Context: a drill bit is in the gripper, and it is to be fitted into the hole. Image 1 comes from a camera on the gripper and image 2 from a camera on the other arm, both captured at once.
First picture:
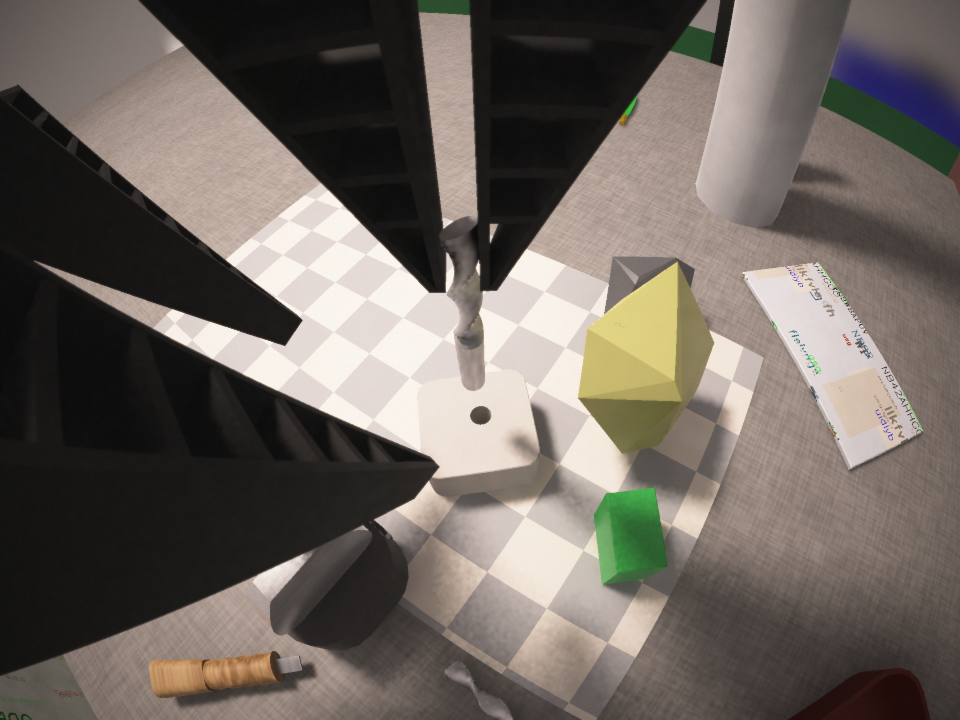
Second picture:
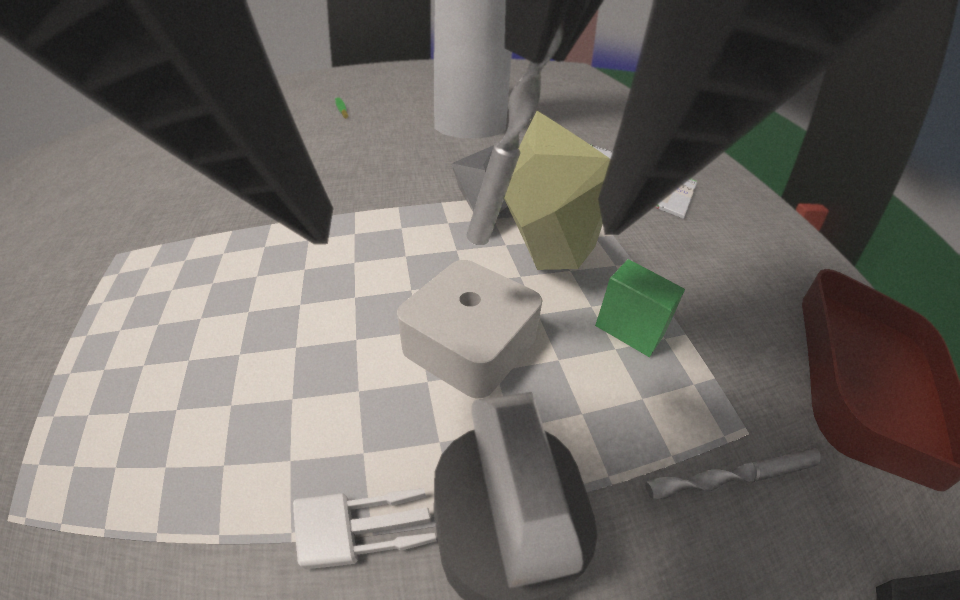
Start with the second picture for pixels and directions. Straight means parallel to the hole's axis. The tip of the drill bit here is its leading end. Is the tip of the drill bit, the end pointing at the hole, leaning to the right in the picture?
No

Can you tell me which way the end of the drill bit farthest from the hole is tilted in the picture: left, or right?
Right

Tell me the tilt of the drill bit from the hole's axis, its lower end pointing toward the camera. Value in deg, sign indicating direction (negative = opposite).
-7

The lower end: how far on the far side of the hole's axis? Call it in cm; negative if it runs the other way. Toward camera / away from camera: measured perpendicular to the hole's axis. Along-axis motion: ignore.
-0.25

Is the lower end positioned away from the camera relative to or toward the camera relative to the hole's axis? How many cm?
toward, 0.25 cm
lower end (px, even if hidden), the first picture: [473, 380]
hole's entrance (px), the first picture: [480, 415]
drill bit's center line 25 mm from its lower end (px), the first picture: [470, 354]
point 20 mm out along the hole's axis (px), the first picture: [477, 391]
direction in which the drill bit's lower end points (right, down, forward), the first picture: [0.02, 0.36, 0.93]
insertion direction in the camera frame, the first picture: [0.07, 0.57, 0.82]
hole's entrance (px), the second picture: [470, 299]
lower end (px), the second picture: [477, 238]
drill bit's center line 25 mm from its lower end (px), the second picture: [495, 184]
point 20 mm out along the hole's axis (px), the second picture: [471, 261]
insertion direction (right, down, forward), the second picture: [-0.04, 0.73, 0.68]
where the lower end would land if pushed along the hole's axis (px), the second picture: [474, 303]
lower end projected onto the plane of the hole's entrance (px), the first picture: [479, 421]
